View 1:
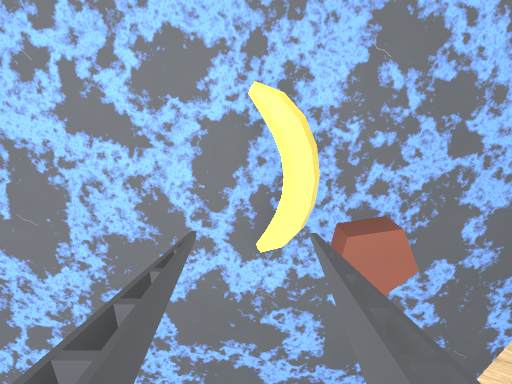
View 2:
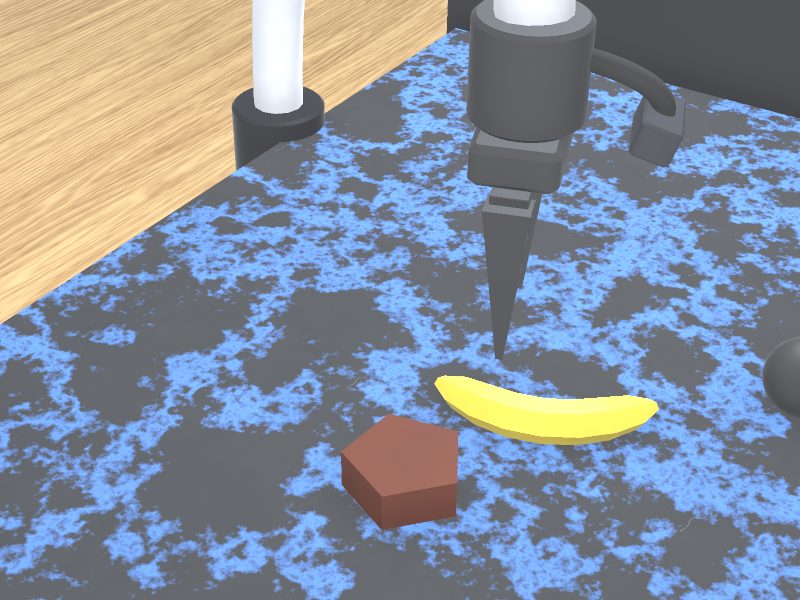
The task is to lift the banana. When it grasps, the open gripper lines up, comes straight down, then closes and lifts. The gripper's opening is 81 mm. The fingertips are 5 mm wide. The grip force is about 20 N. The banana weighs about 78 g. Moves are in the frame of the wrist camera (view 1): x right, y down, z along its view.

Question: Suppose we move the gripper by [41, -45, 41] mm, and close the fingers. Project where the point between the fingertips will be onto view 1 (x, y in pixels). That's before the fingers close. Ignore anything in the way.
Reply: [300, 175]

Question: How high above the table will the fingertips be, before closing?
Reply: 11 mm

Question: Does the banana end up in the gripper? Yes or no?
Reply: Yes

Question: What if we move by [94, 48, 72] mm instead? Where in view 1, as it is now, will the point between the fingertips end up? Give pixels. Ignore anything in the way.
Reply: [346, 268]

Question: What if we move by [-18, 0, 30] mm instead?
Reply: [232, 228]

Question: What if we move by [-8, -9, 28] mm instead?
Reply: [244, 217]
